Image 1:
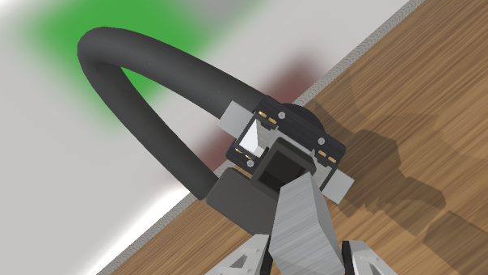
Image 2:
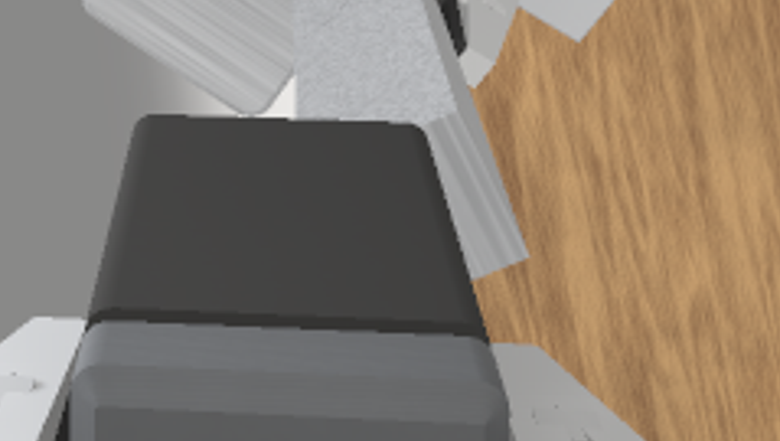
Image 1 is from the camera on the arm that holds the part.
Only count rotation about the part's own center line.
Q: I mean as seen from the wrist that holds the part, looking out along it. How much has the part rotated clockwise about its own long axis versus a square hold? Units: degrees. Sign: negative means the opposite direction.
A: -32

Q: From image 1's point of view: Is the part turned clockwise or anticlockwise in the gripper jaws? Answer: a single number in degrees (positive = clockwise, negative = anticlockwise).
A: -32

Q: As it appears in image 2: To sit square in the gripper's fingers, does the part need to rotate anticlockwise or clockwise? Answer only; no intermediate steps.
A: Anticlockwise

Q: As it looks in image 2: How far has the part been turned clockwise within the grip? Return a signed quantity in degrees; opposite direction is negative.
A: 32
